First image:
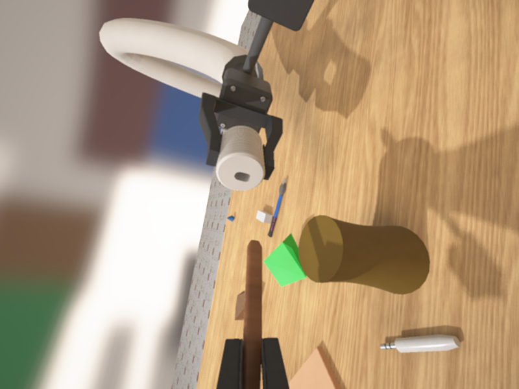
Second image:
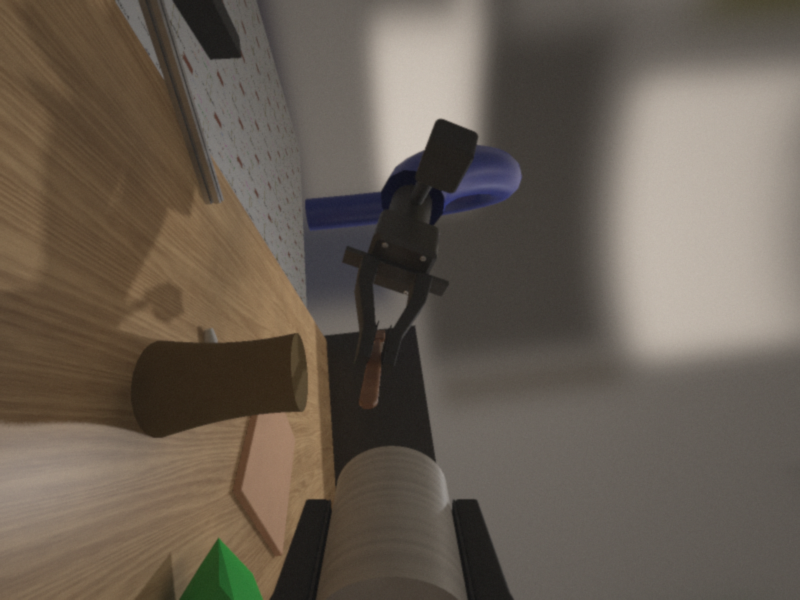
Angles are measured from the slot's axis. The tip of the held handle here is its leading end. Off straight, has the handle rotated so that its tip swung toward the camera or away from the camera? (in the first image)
Toward the camera
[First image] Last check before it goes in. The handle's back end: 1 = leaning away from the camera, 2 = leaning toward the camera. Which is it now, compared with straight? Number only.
1
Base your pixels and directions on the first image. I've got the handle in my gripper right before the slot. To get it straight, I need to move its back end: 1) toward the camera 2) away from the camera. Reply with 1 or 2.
1
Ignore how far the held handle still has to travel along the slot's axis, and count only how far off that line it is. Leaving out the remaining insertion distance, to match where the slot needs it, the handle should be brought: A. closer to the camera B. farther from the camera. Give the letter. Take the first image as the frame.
A
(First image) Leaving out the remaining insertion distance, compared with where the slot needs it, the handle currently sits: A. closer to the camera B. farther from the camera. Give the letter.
B
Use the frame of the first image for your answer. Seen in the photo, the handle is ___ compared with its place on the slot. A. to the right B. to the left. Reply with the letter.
A
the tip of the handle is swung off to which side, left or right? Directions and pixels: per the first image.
right
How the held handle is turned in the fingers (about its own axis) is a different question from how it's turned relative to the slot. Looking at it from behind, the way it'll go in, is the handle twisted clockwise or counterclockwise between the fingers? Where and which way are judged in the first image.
clockwise
